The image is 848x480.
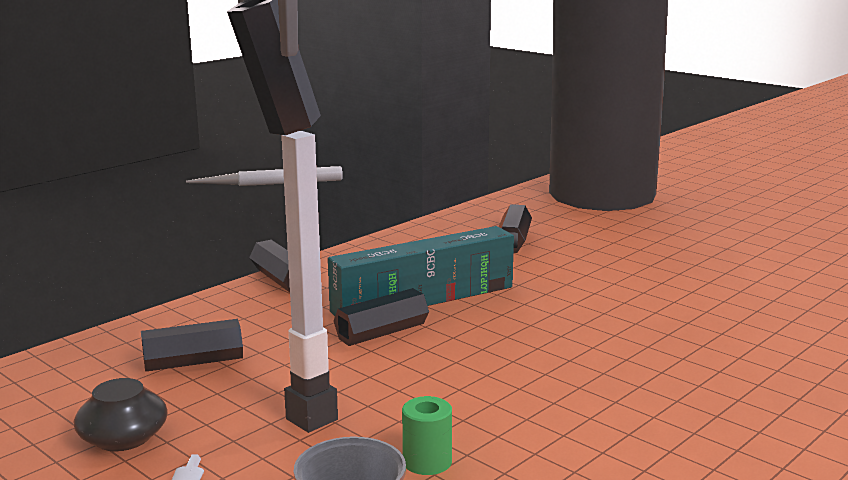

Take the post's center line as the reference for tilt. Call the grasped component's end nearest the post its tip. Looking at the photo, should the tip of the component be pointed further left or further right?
It should be pointed further left.

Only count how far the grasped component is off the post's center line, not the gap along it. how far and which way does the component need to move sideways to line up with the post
0.8 mm right

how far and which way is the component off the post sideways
0.8 mm left

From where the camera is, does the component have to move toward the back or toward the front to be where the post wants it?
back

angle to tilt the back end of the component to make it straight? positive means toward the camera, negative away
-4°

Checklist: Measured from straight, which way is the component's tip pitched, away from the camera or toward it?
The tip is pitched 4° away from the camera.
